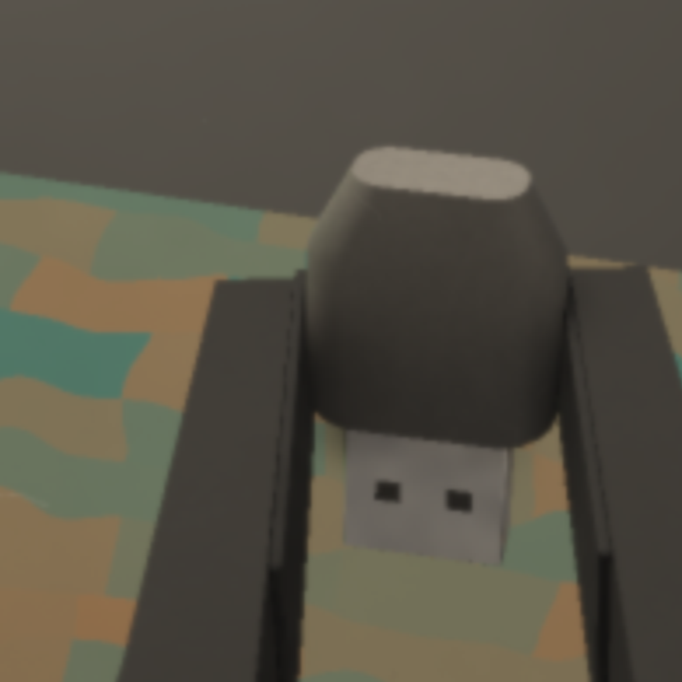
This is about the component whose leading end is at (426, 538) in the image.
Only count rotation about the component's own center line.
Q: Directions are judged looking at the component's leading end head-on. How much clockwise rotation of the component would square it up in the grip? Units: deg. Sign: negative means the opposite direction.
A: 11
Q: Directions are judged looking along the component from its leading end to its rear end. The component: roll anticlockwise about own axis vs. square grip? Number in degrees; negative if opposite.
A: 11
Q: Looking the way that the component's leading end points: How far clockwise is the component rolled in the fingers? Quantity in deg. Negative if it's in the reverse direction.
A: 11
